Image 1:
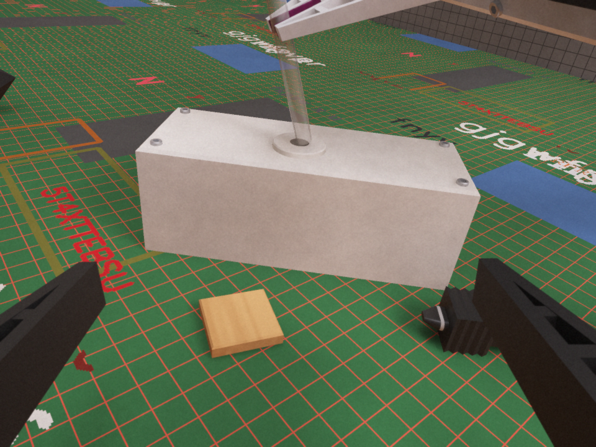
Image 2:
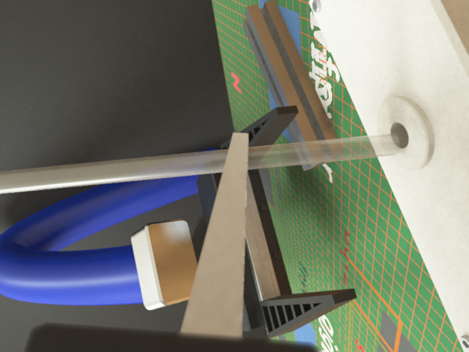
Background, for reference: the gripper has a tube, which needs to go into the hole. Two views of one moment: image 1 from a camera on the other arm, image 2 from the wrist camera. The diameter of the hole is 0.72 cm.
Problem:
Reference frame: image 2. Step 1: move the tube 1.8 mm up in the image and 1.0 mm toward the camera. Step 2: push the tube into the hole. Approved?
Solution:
No. Tilt the tube's tail end 14 degrees down in the image and 12 degrees toward the camera, pivoting on its leading end. Then make that move, and guide it straight in.
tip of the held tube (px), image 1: (304, 140)
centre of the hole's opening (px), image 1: (299, 142)
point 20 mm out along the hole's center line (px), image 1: (305, 88)
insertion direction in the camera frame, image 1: [-0.10, 0.83, 0.54]
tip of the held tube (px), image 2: (395, 144)
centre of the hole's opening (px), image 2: (399, 135)
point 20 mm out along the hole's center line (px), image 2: (332, 158)
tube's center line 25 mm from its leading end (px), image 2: (301, 153)
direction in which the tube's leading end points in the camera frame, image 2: [1.00, -0.10, -0.02]
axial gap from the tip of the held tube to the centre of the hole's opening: 1.4 mm
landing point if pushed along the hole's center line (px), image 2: (399, 142)
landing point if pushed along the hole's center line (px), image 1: (303, 144)
